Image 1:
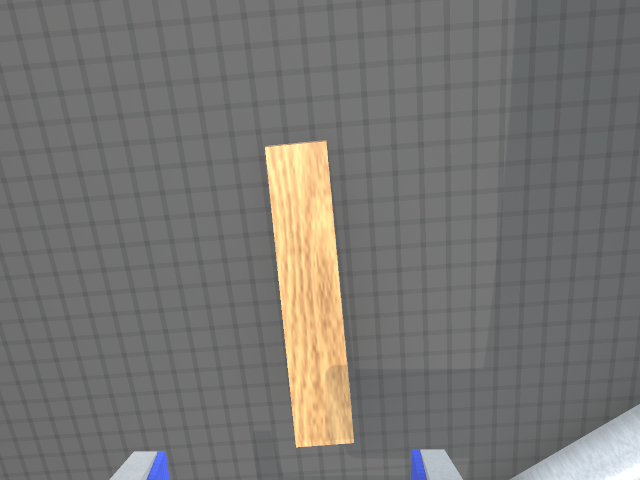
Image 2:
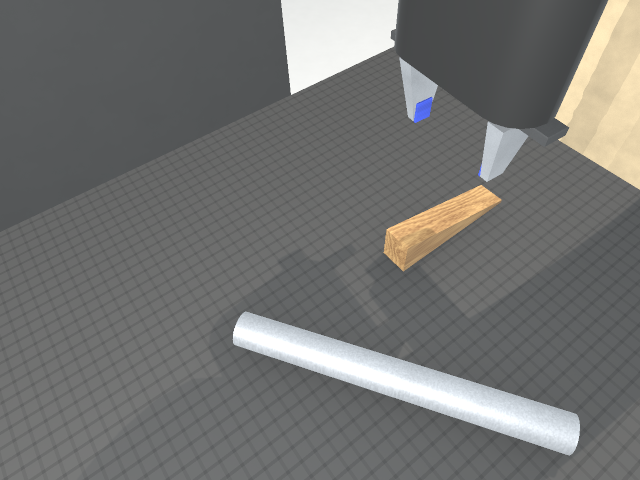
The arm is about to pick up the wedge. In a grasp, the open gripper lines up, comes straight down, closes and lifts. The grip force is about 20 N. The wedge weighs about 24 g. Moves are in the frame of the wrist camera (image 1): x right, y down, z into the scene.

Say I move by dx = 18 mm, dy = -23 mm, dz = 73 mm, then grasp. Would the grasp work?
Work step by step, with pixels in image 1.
Open fingertips: [270, 328] and [426, 327]
Their height above the table: 14 mm
Way in: clear.
The fingers overlap it by 8 mm from their tips.
Width at the pads: 22 mm
Once gripped, the pads press on it head-on.
Weight: about 24 g
Center of mass: [315, 327], 1 mm horizontally from the middle of where it's gripped
The pads can hold that.
Answer: Yes

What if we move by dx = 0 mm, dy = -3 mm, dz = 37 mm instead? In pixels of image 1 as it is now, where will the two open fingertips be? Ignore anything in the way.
[202, 410] and [390, 408]
